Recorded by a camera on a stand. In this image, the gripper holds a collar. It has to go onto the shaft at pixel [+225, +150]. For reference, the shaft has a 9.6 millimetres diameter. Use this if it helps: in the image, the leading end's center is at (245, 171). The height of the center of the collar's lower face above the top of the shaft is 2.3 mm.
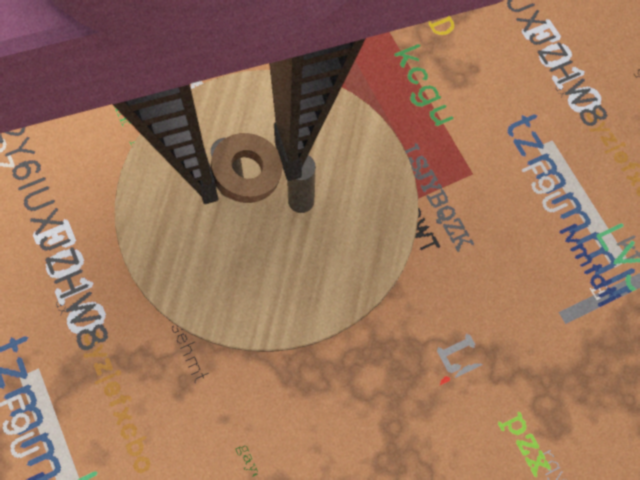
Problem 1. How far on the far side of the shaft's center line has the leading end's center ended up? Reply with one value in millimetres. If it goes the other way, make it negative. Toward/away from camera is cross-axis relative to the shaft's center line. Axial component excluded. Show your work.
Leading end at (245, 171), shaft at (225, 150)
Gap along the axis ≈ 2.3 mm
Pushed straight on, it lands at (245, 174)
Its miss has a component of 27.1 px closer to the camera
Scale that way ≈ 2.76 px/mm
Offset = 27.1 / 2.76 = 9.8 mm
Answer: -9.8

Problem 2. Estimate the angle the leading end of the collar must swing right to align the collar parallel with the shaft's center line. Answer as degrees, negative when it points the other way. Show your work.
Leading end at (245, 171)
10 mm back along its center line: (249, 157)
If it were straight, that would be at (243, 158)
The difference has a component of 6.3 px right
At about 3.2 px/mm, that's 6.3 / 3.2 = 2.0 mm
Its back end leans asin(2.0 / 10) = 12° that way, so its leading end points left
Answer: 12
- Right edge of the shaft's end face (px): (239, 148)
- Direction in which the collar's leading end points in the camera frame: [-0.21, 0.40, 0.89]
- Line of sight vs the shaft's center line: 26 deg
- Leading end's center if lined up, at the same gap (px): (224, 147)
